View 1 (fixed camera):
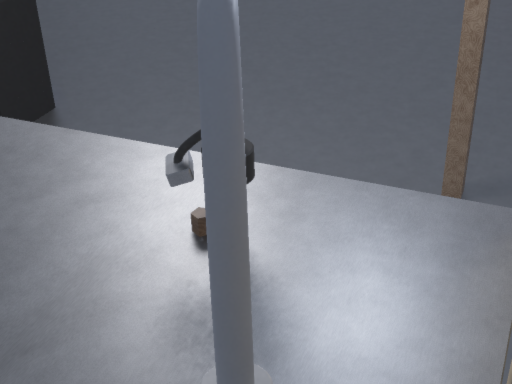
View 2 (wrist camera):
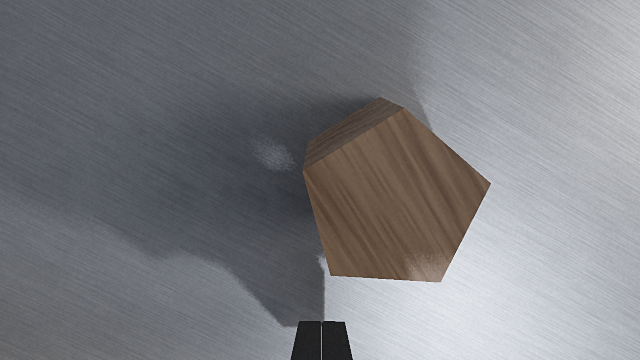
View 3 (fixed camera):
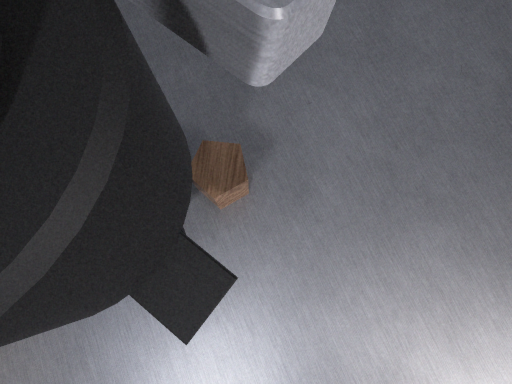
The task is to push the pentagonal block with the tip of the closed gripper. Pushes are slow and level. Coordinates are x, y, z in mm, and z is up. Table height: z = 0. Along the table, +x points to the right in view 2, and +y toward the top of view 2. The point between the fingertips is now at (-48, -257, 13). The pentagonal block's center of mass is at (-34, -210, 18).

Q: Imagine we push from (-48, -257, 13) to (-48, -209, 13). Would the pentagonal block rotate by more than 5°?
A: Yes.
